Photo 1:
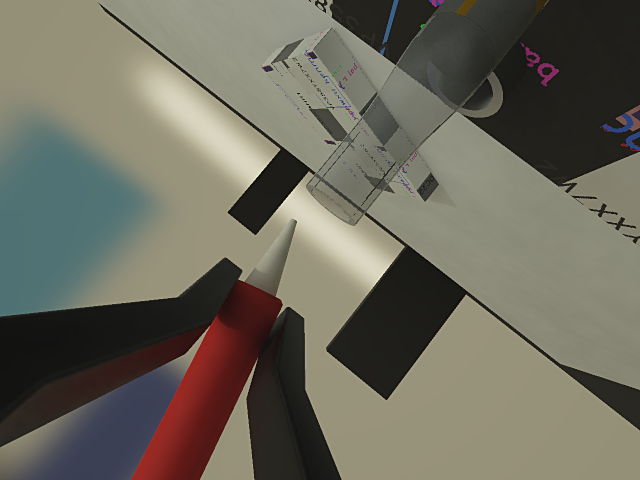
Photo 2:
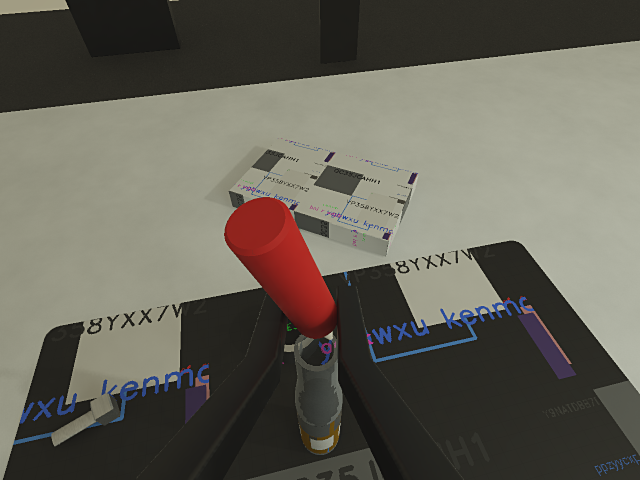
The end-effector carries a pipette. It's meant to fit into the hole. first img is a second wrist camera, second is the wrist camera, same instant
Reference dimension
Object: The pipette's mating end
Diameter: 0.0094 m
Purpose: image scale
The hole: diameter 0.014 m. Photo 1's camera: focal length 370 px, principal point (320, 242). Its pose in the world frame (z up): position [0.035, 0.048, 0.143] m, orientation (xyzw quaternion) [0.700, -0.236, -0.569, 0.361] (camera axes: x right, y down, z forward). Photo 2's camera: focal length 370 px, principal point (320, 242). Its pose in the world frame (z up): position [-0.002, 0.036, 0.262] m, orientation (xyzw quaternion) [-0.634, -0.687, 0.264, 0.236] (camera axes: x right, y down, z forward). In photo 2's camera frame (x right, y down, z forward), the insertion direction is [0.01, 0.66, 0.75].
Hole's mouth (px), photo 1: (330, 205)
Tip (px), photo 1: (294, 220)
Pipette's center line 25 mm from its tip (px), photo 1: (253, 301)
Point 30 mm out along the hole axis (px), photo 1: (263, 287)
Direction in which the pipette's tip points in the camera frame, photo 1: [0.42, -0.88, 0.21]
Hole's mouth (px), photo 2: (316, 349)
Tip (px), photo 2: (330, 337)
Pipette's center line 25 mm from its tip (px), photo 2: (315, 313)
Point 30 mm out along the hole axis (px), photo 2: (315, 309)
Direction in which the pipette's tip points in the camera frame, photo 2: [0.22, 0.52, 0.83]
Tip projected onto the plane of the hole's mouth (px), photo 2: (330, 349)
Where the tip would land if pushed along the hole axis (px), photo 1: (316, 193)
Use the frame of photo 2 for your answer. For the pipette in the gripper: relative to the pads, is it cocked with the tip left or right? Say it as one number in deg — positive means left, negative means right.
-12
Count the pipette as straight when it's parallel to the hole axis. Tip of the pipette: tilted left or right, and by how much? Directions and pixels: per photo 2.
Right by 12°
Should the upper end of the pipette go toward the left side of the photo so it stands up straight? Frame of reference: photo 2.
No
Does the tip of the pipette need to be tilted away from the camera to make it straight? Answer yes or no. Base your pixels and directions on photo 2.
no
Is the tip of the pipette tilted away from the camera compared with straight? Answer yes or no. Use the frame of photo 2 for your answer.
yes
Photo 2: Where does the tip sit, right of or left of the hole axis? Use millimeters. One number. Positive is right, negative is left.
5.4
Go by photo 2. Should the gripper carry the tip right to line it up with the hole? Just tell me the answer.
No
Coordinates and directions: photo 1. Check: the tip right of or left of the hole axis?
Left
